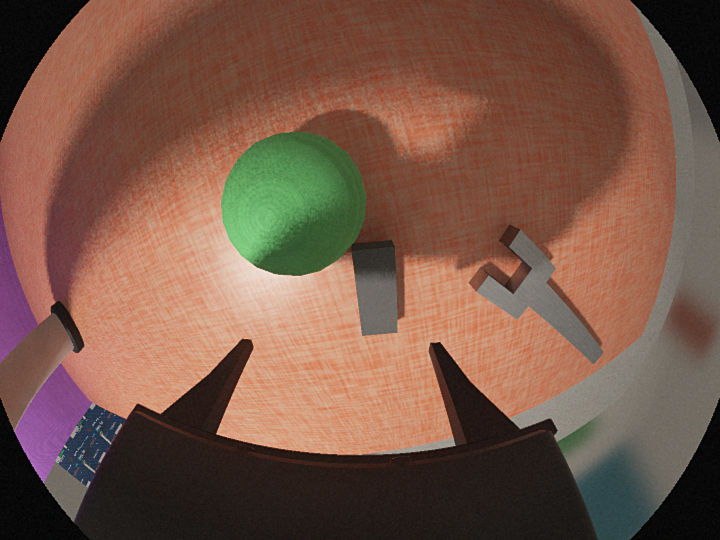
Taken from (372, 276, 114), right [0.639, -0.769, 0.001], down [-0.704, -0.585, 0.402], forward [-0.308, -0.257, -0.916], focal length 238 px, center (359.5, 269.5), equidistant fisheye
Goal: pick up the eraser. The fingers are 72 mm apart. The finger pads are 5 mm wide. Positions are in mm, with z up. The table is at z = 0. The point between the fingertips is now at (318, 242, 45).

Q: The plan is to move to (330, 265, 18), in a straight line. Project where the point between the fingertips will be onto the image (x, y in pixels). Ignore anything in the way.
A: (317, 262)

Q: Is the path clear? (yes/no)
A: yes
